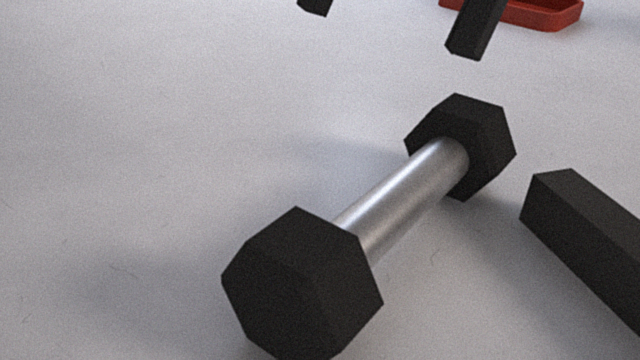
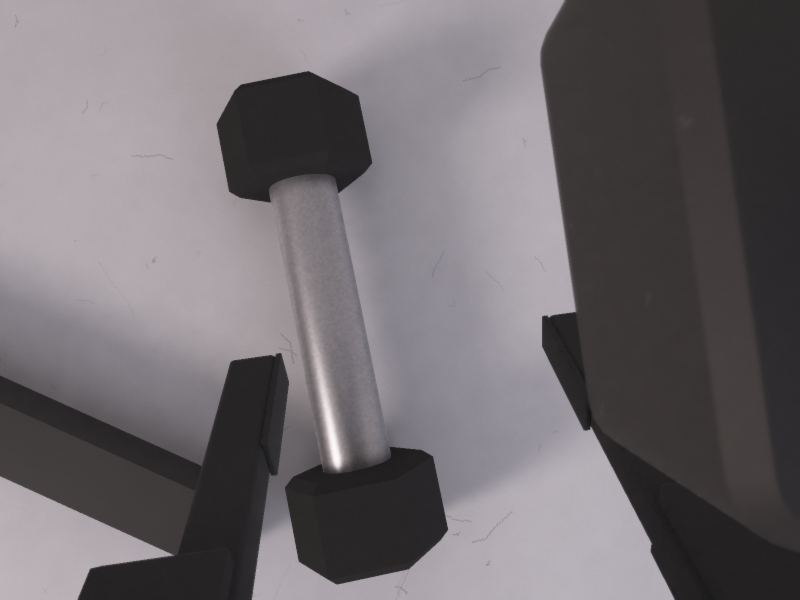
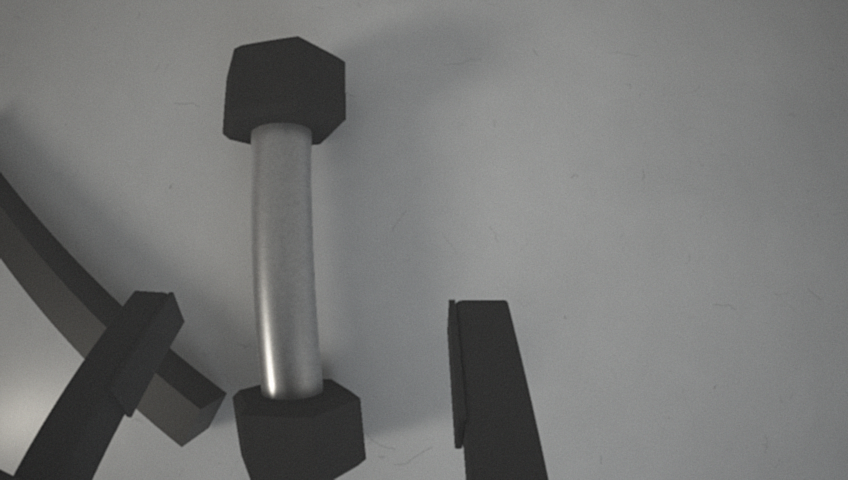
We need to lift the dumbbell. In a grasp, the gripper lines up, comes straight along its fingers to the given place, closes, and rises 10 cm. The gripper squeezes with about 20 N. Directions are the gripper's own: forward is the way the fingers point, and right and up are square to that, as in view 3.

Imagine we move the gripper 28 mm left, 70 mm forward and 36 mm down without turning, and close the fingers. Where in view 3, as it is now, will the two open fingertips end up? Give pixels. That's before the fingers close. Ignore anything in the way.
[220, 265] and [364, 268]

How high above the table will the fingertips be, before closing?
11 mm

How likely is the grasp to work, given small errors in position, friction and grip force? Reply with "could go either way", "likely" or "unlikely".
likely

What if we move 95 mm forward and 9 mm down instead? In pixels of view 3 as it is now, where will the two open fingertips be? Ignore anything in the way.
[287, 178] and [434, 177]

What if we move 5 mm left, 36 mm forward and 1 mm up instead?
[217, 229] and [424, 229]

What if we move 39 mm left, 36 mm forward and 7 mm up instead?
[124, 213] and [300, 210]

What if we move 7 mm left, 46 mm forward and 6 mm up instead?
[219, 199] and [416, 197]

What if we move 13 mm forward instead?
[201, 273] and [444, 277]
